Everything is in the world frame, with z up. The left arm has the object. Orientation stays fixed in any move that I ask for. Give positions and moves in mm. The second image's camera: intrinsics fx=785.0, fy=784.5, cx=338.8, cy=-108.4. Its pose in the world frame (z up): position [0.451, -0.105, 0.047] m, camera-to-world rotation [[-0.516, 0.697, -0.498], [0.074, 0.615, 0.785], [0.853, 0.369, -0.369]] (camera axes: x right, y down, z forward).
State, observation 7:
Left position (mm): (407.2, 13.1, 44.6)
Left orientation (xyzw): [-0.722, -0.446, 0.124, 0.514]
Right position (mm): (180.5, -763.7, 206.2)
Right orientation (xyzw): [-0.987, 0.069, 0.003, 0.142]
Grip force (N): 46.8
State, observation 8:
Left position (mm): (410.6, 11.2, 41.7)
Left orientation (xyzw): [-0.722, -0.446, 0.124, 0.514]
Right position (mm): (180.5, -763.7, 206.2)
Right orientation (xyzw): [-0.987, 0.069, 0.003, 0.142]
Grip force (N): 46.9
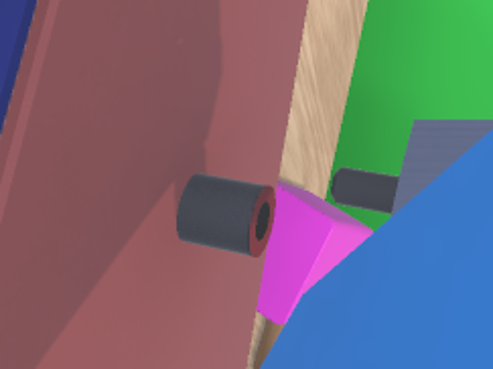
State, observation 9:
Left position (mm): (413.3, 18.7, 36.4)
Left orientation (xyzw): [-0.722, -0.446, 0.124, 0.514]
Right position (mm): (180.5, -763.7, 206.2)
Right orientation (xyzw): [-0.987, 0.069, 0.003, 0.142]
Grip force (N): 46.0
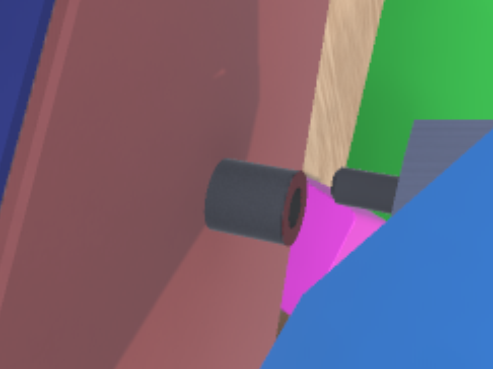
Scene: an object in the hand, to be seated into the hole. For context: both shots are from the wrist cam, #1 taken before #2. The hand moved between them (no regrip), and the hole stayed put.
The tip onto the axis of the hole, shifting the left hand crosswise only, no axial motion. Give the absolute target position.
(419.4, 12.6, 37.6)
